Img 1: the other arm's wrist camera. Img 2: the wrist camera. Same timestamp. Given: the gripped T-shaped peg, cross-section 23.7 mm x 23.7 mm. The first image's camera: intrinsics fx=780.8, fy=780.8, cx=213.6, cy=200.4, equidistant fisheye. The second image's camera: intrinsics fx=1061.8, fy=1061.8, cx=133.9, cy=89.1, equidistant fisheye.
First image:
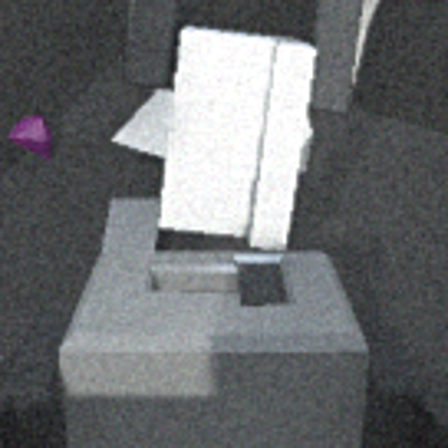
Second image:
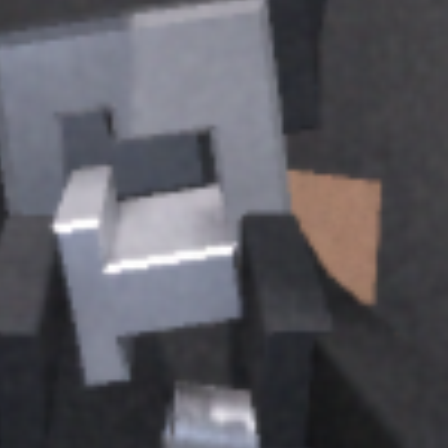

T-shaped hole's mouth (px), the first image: [218, 278]
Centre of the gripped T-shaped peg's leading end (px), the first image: [219, 228]
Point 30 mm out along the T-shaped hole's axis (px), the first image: [218, 126]
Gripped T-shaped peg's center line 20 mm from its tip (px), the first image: [231, 130]
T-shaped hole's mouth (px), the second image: [144, 178]
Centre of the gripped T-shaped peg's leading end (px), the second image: [154, 225]
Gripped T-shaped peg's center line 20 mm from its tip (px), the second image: [154, 258]
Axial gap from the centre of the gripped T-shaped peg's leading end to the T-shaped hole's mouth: 8.2 mm
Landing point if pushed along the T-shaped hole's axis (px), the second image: [148, 215]
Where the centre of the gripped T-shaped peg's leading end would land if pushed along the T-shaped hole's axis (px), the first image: [219, 267]
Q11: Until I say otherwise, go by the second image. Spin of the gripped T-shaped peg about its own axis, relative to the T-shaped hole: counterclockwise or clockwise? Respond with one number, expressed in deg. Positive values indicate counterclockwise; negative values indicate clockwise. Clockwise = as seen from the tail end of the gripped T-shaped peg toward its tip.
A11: +2
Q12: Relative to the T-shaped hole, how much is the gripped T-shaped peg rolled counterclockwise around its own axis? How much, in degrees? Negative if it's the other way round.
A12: +2
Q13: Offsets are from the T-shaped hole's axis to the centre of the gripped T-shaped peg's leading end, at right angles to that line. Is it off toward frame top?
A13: No
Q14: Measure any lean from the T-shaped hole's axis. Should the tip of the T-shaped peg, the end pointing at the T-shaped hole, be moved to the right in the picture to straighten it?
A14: No
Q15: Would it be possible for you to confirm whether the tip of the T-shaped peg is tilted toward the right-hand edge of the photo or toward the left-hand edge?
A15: It is tilted toward the right-hand edge.
